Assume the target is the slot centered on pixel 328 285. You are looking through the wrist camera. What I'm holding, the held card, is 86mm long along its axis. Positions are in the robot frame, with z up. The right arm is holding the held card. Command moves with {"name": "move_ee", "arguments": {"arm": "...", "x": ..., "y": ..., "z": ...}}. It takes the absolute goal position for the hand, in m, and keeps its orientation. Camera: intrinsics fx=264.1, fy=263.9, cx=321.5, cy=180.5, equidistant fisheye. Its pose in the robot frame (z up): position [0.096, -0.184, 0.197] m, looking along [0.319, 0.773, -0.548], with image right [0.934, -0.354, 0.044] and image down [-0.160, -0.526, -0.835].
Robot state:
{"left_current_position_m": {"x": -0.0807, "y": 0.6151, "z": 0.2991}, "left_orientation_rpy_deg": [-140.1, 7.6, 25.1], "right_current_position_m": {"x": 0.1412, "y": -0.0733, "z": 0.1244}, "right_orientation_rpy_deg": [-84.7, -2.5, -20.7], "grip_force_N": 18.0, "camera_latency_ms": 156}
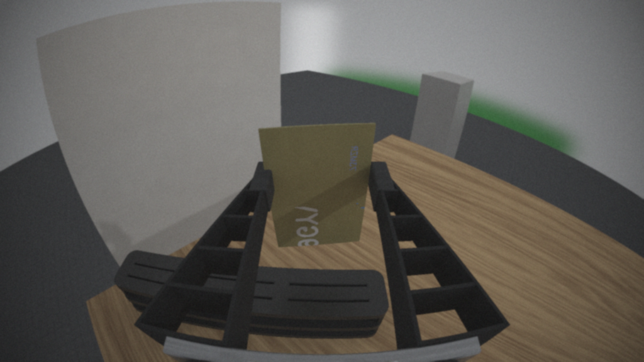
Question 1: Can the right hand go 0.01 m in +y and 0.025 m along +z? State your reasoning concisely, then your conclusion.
Now at {"x": 0.1412, "y": -0.0733, "z": 0.1244}
Move by {"x": 0.0000, "y": 0.0100, "z": 0.0250}
x: 0.1412 + 0.0000 = 0.1412
y: -0.0733 + 0.0100 = -0.0633
z: 0.1244 + 0.0250 = 0.1494
Answer: {"name": "move_ee", "arguments": {"arm": "right", "x": 0.1412, "y": -0.0633, "z": 0.1494}}

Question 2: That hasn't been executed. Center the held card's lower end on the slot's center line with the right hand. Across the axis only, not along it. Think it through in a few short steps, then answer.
Now at {"x": 0.1412, "y": -0.0733, "z": 0.1244}
Move by {"x": 0.0027, "y": -0.0147, "z": 0.0000}
x: 0.1412 + 0.0027 = 0.1439
y: -0.0733 - 0.0147 = -0.0880
z: 0.1244 + 0.0000 = 0.1244
Answer: {"name": "move_ee", "arguments": {"arm": "right", "x": 0.1439, "y": -0.0880, "z": 0.1244}}

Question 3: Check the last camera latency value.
156 ms
